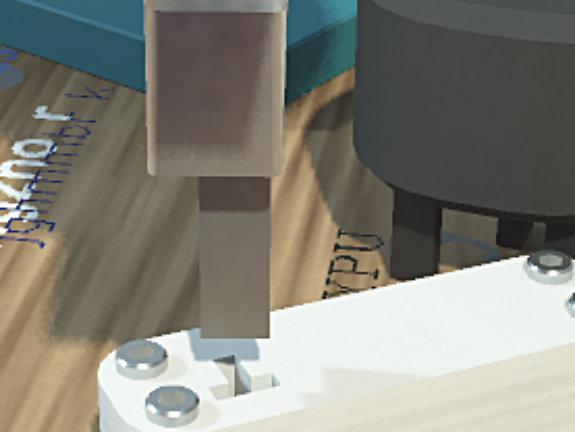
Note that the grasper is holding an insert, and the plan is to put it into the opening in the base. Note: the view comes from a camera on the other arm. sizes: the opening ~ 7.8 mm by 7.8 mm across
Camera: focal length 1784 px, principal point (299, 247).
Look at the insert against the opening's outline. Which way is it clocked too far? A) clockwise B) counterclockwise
A
